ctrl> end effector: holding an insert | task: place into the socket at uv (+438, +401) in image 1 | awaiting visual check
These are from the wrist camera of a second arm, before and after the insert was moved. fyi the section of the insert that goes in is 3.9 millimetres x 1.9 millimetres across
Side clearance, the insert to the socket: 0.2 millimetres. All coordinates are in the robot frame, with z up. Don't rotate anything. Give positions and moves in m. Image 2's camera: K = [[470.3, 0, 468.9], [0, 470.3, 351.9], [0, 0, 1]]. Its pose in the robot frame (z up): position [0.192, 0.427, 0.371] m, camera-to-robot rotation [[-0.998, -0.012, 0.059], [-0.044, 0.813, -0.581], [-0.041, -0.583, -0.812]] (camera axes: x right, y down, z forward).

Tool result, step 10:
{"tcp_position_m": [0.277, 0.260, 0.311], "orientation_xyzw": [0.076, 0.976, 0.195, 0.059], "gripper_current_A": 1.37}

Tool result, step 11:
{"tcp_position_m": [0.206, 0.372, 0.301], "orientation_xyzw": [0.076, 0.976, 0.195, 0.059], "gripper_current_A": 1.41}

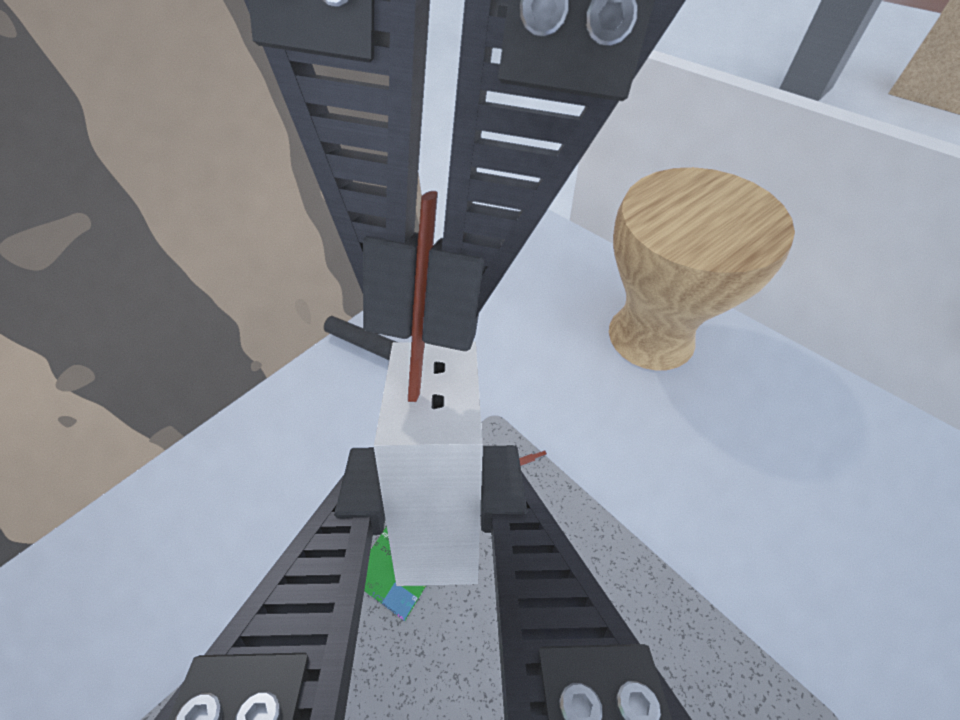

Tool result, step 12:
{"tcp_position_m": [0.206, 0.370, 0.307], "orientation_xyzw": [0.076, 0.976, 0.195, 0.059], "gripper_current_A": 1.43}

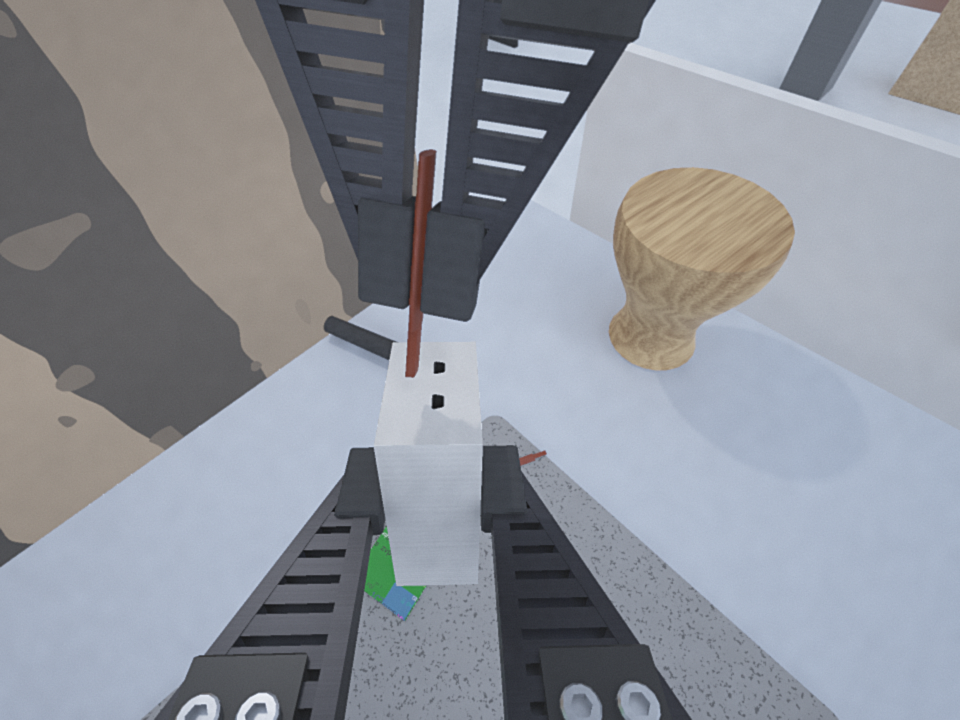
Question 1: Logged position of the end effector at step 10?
[0.277, 0.260, 0.311]
